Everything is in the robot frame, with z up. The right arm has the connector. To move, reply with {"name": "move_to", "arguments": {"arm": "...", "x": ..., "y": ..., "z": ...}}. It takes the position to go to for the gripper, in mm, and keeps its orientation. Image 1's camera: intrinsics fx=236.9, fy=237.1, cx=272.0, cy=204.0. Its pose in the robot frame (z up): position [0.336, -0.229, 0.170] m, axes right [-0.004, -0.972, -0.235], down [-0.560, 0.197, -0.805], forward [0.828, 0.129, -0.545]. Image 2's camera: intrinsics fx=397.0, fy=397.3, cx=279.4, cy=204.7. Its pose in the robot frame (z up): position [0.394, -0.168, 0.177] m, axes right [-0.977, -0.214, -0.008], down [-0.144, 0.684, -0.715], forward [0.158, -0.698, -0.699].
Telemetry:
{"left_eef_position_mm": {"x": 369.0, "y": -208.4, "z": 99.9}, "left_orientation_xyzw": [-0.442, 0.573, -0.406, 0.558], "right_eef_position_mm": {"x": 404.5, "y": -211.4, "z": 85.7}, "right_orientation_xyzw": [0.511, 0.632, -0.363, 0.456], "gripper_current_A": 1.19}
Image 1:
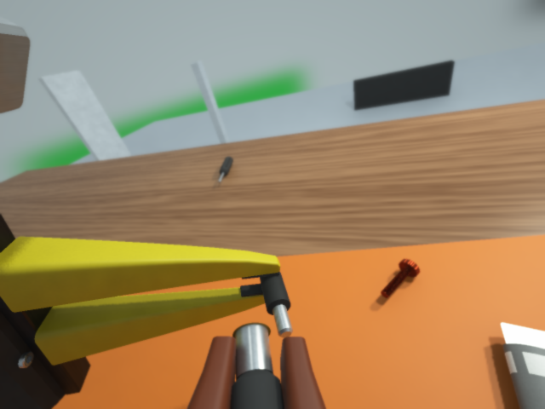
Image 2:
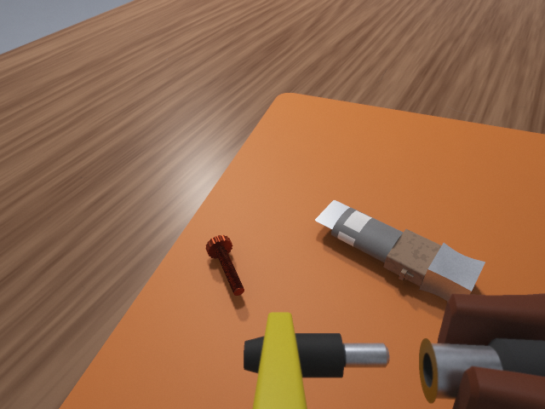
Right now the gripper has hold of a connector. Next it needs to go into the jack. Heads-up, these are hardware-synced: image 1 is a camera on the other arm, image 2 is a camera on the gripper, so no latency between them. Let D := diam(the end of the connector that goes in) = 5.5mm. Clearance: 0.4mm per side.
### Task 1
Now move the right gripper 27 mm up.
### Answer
{"name": "move_to", "arguments": {"arm": "right", "x": 404.5, "y": -211.4, "z": 112.7}}
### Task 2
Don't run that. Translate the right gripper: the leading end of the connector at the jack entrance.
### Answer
{"name": "move_to", "arguments": {"arm": "right", "x": 398.9, "y": -203.1, "z": 99.3}}
